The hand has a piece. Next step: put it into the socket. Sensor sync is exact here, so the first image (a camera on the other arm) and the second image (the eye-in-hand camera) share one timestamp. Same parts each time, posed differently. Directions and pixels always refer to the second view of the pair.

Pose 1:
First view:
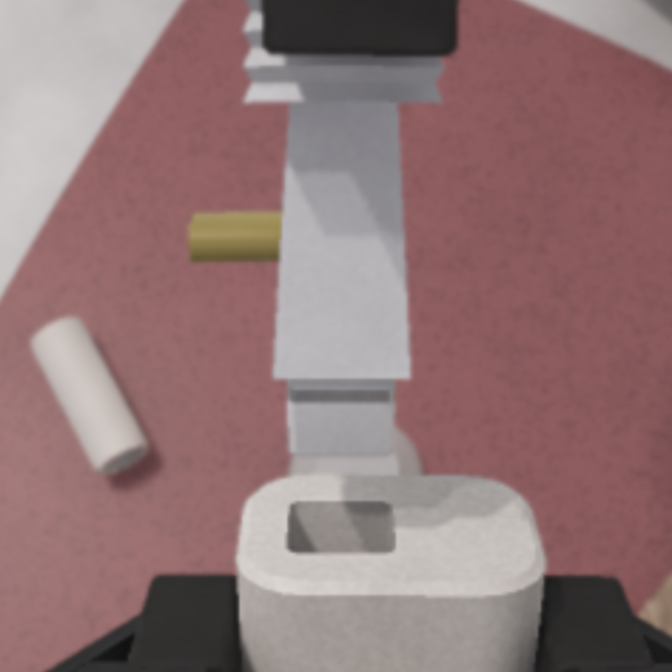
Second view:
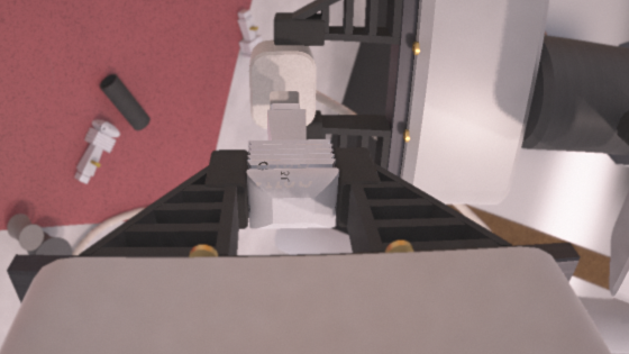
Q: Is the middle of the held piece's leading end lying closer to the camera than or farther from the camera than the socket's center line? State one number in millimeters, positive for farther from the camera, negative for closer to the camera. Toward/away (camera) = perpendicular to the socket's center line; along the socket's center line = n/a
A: 0
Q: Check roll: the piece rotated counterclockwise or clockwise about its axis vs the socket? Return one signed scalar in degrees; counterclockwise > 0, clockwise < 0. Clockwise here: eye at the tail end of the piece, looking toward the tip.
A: 0
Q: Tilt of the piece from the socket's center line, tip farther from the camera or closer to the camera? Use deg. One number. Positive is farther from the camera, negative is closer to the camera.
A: 0
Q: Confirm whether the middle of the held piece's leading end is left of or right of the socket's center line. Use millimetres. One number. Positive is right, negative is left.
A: 0
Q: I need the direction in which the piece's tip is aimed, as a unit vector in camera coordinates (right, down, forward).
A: [-0.02, -0.55, 0.84]

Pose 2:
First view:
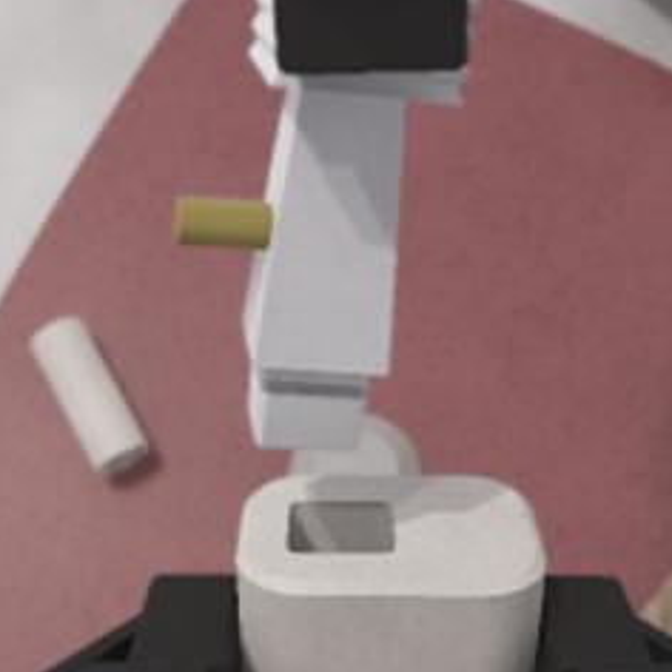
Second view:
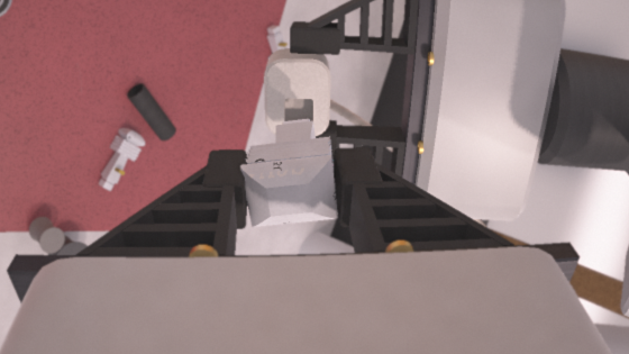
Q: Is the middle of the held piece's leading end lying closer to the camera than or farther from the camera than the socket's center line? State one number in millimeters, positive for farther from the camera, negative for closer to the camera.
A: +4
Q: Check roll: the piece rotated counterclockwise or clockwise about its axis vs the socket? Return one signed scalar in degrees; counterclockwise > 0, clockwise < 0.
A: +8
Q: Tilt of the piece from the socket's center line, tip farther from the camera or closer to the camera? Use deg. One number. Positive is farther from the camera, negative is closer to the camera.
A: +7
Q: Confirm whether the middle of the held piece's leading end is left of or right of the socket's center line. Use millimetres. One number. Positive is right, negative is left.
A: 0
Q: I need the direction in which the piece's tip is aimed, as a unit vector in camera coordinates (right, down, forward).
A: [0.08, -0.40, 0.91]
